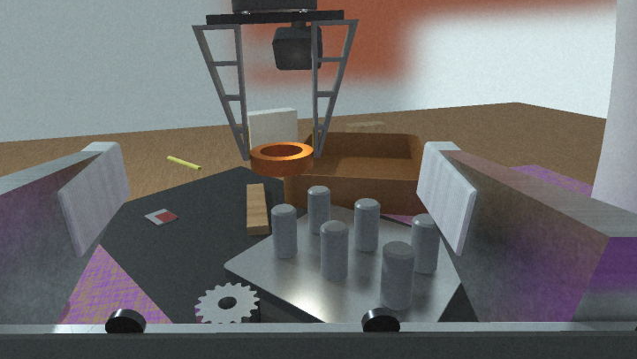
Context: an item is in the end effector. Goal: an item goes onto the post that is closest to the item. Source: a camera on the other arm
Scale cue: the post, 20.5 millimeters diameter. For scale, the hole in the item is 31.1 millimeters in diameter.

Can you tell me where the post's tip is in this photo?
[283, 208]

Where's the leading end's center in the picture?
[282, 166]

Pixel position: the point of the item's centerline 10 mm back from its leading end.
[281, 153]

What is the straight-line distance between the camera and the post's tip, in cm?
29.2 cm

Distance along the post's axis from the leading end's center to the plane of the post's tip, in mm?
41 mm

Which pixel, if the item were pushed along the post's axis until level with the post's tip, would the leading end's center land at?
[284, 216]

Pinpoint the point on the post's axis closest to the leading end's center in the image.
[281, 160]

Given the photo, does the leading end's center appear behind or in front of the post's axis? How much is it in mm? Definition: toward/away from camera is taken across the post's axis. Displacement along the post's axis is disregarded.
14 mm in front

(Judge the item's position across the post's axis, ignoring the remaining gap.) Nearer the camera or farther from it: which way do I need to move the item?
Farther from it.

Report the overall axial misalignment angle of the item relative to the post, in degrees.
0.1
